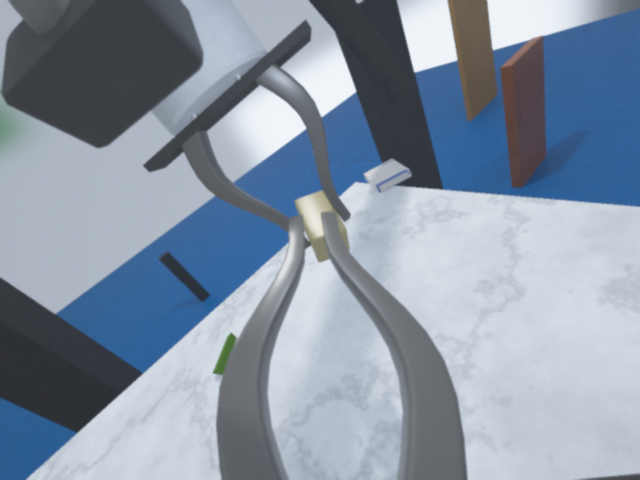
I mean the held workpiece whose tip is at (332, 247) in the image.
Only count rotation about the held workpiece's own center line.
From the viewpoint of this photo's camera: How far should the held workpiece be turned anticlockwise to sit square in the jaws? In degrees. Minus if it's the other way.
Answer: 21

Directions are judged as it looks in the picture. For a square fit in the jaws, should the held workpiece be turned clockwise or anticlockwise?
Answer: Anticlockwise

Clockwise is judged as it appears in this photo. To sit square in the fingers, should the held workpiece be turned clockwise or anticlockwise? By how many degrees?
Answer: 21° anticlockwise
